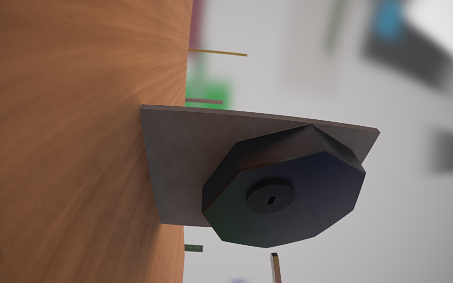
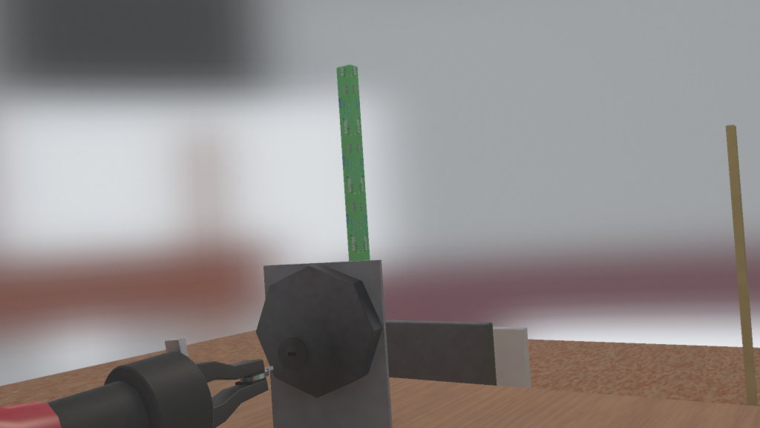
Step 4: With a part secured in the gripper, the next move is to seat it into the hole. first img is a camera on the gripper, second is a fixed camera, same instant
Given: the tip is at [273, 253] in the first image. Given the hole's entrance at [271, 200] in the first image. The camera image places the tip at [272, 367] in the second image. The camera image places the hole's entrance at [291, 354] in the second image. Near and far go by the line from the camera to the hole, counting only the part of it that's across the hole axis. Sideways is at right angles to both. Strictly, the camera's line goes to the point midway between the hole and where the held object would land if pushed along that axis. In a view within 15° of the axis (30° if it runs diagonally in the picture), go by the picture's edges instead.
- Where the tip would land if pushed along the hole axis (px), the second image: [290, 359]
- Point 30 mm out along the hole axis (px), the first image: [280, 245]
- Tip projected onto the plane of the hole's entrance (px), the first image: [263, 199]
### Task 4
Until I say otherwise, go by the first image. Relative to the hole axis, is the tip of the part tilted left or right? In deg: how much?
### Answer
Right, 2.0°
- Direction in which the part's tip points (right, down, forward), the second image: [0.34, -0.03, 0.94]
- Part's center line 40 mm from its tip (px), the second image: [248, 378]
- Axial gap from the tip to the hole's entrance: 0.034 m
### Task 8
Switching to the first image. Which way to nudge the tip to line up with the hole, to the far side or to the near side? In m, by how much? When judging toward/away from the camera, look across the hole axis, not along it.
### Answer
Far side, 0.003 m
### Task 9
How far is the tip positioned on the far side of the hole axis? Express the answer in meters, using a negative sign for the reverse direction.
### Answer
-0.003
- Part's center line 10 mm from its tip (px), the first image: [275, 271]
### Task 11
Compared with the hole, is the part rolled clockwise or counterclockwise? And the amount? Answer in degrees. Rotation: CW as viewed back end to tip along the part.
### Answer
Can't tell exactly from this view: probably between 11.0° clockwise and 20.0° counterclockwise. A closer look or another angle would help.
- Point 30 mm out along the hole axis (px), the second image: [275, 360]
